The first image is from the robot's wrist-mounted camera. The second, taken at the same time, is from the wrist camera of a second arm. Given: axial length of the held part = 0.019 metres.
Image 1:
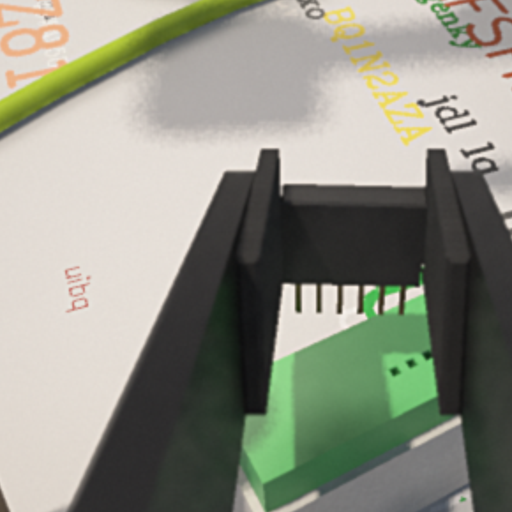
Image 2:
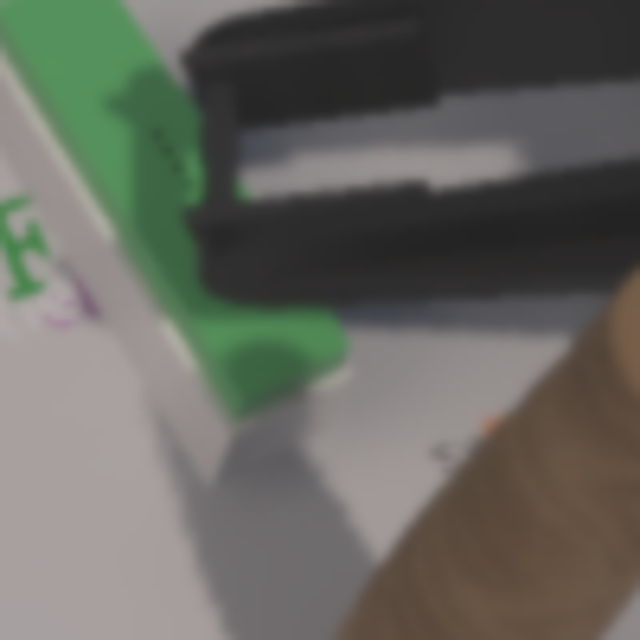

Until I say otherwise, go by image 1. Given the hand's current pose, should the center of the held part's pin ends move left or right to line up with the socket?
right
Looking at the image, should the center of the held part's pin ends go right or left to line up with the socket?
right
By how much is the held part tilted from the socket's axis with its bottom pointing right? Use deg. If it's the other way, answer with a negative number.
-0.5
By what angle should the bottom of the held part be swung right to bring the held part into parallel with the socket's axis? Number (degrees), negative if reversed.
0.5
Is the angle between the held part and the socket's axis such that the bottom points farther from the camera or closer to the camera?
closer
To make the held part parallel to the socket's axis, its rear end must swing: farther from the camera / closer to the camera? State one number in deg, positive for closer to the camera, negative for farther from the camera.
4.9
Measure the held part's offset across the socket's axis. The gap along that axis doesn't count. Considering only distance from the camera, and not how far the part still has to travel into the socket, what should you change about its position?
Move it farther from the camera
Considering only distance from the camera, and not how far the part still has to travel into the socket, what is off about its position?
It is too close to the camera
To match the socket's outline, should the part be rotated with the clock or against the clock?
against
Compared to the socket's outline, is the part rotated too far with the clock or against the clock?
with
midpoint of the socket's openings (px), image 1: (435, 351)
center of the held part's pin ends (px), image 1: (349, 311)
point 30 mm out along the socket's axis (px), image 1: (455, 191)
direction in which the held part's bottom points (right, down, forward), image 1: [-0.03, 0.80, 0.60]
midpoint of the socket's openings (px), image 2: (184, 175)
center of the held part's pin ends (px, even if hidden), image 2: (214, 224)
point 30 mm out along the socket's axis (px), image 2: (217, 52)
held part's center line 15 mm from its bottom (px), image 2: (220, 163)
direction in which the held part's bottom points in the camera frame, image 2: [0.11, 0.43, 0.89]
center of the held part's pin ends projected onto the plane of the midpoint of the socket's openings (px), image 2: (202, 263)
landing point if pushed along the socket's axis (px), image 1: (348, 362)
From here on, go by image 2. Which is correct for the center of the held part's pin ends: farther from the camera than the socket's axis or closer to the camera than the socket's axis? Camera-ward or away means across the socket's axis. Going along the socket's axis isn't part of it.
closer
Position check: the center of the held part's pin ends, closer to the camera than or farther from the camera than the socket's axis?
closer
